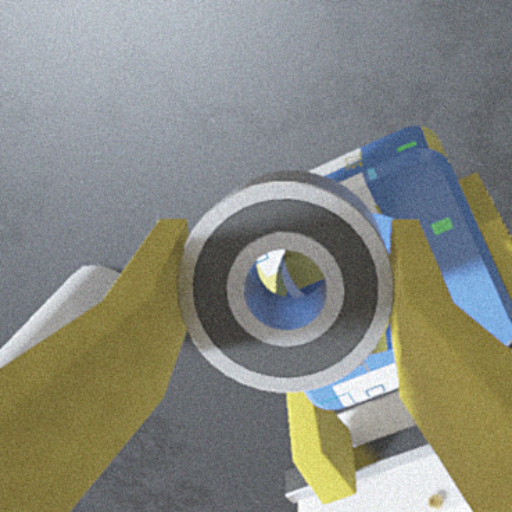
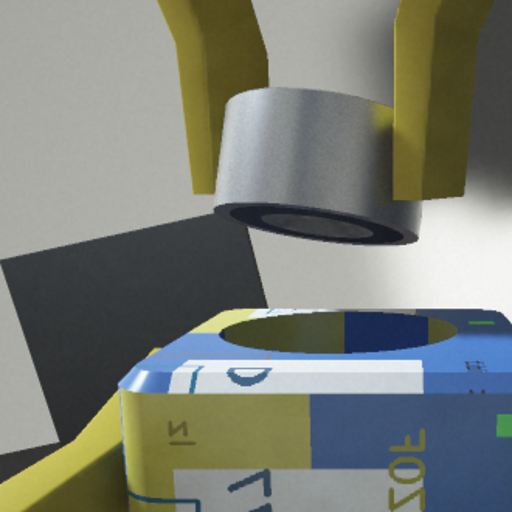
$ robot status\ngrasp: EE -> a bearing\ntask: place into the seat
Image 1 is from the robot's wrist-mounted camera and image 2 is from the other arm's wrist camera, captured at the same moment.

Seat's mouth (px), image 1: [357, 287]
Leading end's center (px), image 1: [292, 263]
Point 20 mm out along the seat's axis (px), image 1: [358, 336]
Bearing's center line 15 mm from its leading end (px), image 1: [287, 284]
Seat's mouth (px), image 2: [340, 329]
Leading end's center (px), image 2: [317, 226]
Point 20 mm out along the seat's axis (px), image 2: [338, 204]
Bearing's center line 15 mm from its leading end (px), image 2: [327, 146]
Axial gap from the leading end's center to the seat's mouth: 1.6 cm
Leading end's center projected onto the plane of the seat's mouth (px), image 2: [319, 311]
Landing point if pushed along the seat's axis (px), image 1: [298, 230]
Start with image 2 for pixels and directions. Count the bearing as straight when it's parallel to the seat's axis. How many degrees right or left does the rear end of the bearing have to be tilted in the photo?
8° left.
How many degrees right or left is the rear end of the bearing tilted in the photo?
8° right.
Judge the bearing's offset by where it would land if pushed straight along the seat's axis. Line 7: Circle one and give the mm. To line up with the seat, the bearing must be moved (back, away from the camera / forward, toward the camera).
Forward, toward the camera, 20 mm
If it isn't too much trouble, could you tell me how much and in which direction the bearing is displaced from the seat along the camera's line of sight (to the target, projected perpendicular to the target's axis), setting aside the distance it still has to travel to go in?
20 mm away from the camera
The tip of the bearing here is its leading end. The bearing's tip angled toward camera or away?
toward
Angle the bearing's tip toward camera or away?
away
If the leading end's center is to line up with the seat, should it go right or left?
Right
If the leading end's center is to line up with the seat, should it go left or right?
Right
